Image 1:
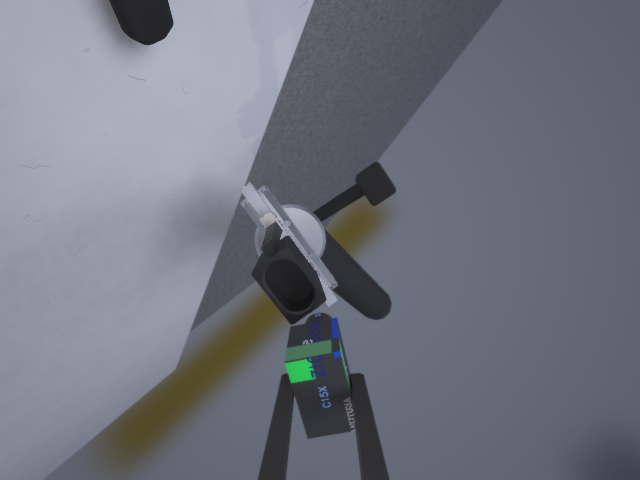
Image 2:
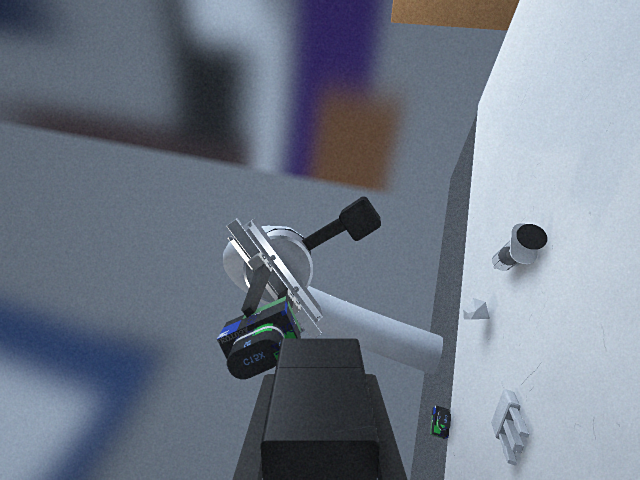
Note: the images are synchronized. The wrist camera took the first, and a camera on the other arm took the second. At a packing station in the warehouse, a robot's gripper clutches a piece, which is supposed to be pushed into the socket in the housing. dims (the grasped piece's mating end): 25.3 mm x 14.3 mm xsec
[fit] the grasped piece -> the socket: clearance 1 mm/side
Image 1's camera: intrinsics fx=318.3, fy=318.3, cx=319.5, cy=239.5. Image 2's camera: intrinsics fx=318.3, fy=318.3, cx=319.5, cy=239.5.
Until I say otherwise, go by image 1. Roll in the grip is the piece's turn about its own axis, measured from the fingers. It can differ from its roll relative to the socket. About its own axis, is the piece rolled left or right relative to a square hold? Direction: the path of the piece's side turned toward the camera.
Left

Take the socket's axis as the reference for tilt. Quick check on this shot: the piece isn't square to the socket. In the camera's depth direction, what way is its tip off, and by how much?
Toward the camera, 8.5°

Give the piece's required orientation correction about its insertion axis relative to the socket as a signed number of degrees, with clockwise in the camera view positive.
-22.8°

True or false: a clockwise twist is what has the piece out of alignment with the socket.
True

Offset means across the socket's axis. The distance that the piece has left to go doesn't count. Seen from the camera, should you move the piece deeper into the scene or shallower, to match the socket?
Shallower

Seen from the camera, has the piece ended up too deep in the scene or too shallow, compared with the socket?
Too deep

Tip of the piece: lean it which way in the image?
Left
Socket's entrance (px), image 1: (289, 286)
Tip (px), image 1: (322, 334)
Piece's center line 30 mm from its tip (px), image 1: (323, 379)
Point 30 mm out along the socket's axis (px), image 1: (289, 308)
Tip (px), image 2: (254, 359)
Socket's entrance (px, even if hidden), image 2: (319, 360)
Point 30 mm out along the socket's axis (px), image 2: (319, 322)
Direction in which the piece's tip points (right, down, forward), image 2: [0.08, 0.12, -0.99]
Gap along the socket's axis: 2 mm
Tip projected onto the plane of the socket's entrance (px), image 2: (253, 362)
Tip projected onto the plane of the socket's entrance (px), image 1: (322, 332)

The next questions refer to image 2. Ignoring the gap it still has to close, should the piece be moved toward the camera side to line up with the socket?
Yes

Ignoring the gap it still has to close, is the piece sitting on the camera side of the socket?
No
